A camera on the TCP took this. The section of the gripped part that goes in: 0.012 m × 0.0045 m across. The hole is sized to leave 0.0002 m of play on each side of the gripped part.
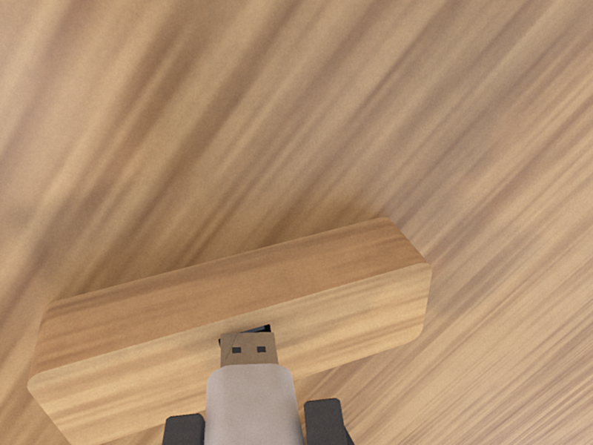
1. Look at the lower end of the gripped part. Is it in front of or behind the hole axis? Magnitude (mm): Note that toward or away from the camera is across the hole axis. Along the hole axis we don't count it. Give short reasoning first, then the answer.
Tip at [247, 339], hole at [245, 337]
Gap along the axis ≈ 1.9 mm
Pushed straight in, it lands at [245, 333]
Its miss has a component of 4.5 px toward the viewer
Scale that way ≈ 2.79 px/mm
Offset = 4.5 / 2.79 = 1.6 mm
=> 1.6 mm in front

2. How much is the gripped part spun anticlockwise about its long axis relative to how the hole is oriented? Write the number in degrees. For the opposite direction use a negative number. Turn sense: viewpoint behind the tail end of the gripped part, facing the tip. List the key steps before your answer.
Across its tip, its midline runs from [220, 340] to [273, 338]
Matched to the hole, that would run from [221, 344] to [273, 334]
So it's rolled about 12° clockwise
=> -12

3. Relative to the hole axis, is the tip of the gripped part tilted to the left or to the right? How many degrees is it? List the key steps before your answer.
Tip at [247, 339]
20 mm back along its center line: [252, 413]
If it were straight, that would be at [269, 419]
The difference has a component of 14.9 px to the left
At about 5.38 px/mm, that's 14.9 / 5.38 = 2.8 mm
Its tail end leans asin(2.8 / 20) = 8° that way, so its tip points to the right
=> 8 deg right

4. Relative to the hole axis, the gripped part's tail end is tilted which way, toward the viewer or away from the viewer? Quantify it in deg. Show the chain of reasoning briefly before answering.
If it were straight, the gripped part would be seen about 51° from end-on
It's seen about 42° from end-on
Its tail end leans 51 - 42 = 9° toward the viewer, so its tip points away from the viewer
=> 9 deg toward

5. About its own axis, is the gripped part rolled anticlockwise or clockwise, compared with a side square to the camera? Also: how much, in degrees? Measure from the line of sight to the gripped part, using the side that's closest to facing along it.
6 deg clockwise

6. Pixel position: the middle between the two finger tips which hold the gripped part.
[257, 423]

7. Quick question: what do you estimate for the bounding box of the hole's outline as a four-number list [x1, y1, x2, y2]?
[217, 323, 272, 352]

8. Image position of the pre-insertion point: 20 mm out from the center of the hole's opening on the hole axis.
[267, 415]

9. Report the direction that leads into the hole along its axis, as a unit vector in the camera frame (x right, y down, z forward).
[-0.31, -0.56, 0.77]

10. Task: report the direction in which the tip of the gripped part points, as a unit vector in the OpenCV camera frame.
[-0.15, -0.45, 0.88]
